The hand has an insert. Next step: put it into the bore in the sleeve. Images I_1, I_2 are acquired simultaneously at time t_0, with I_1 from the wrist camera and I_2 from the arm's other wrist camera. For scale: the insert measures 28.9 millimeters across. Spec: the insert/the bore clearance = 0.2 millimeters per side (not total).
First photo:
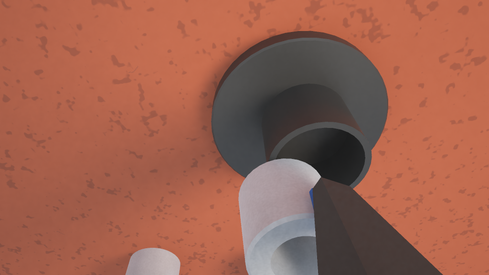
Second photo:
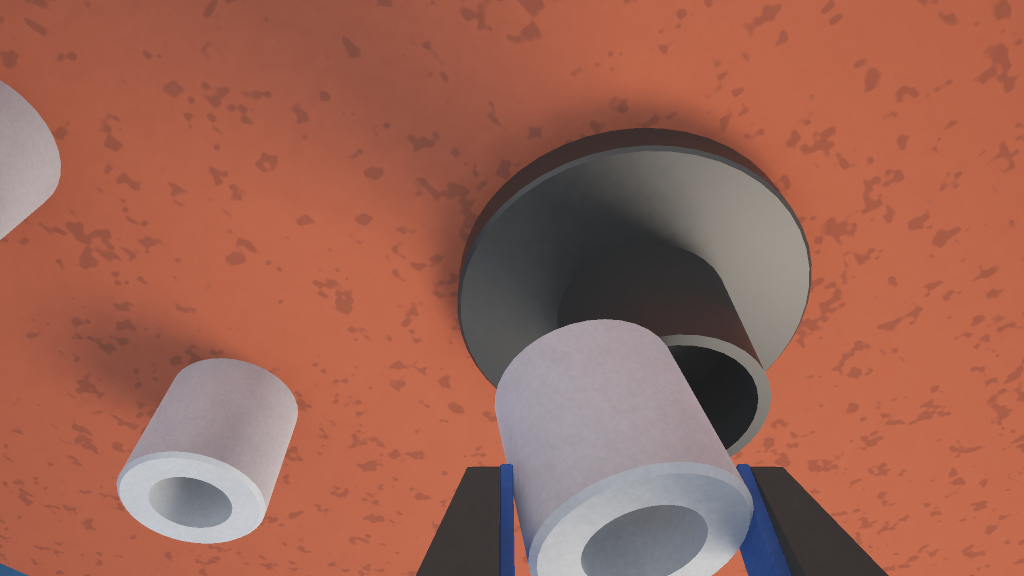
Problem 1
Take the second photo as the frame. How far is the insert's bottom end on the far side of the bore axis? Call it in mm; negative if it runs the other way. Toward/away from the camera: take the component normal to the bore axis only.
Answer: -10.3

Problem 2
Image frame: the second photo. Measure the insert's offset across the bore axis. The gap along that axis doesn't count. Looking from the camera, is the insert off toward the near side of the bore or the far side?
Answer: Near side

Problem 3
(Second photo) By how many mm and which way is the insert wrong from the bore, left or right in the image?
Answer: 12.1 mm left

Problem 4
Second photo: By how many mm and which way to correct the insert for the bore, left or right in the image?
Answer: 12.1 mm right

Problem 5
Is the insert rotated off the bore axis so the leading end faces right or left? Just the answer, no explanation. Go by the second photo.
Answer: left
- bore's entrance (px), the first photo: x=319, y=165
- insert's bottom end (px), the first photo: x=281, y=196
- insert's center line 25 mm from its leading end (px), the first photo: x=299, y=252
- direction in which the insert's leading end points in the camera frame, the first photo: [-0.08, -0.43, 0.90]
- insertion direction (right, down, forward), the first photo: [-0.03, -0.57, 0.82]
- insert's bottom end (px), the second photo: x=586, y=393
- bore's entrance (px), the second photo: x=668, y=412
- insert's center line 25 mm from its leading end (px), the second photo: x=638, y=530
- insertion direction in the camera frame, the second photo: [-0.01, -0.58, 0.82]
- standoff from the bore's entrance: 2.5 mm
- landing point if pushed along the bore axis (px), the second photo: x=584, y=382
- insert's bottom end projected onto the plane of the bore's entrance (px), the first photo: x=280, y=191

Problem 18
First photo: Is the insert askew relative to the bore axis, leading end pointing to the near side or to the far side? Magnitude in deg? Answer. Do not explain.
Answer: far side, 7.7°

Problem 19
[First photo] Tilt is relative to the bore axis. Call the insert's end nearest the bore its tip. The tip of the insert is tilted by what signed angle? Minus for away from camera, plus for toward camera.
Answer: -7.7°

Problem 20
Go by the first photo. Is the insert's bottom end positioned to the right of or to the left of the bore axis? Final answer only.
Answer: left
